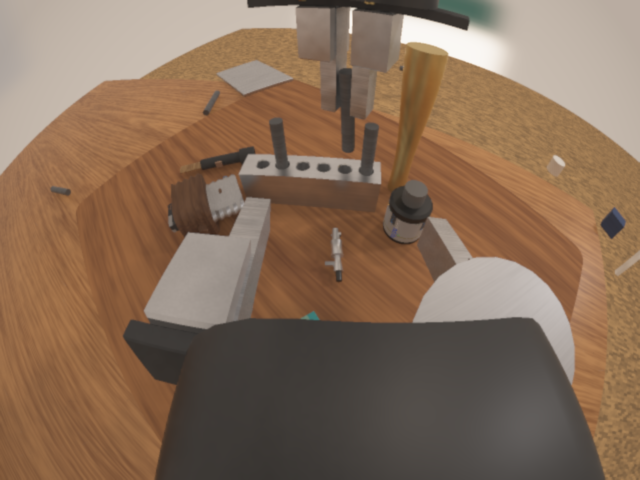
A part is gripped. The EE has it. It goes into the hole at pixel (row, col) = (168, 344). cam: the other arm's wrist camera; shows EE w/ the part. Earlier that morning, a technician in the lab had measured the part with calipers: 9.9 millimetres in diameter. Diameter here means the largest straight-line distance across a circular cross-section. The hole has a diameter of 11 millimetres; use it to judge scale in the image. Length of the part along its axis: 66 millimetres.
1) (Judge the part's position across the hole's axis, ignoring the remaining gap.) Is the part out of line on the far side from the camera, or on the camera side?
On the far side from the camera, 6 mm.
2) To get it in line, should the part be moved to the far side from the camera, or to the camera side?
To the camera side, 6 mm.
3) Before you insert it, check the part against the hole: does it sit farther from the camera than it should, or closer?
Farther
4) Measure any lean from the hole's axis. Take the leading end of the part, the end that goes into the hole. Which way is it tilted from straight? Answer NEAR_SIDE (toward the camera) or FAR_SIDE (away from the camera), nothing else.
FAR_SIDE
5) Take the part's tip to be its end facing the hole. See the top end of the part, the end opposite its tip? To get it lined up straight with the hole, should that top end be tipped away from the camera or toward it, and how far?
Away from the camera, 6 degrees.
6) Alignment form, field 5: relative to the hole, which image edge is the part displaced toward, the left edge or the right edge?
Right edge
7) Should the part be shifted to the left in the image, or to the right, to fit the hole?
It should be shifted to the left.
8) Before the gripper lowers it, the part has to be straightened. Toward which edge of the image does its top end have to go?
Right
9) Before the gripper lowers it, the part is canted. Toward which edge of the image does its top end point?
Left
